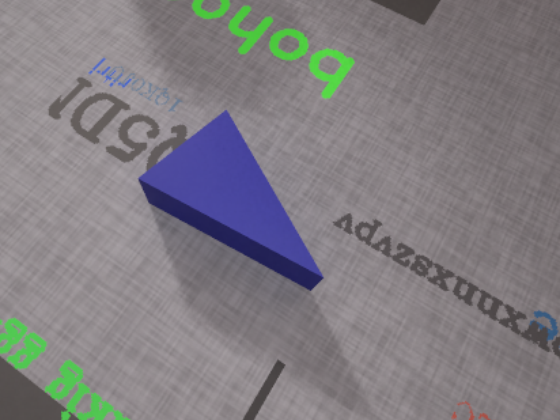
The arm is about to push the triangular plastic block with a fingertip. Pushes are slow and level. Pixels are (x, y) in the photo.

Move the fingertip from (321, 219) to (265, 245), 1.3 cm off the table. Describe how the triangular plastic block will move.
It slides, and turns clockwise by about 30° (seen from above).
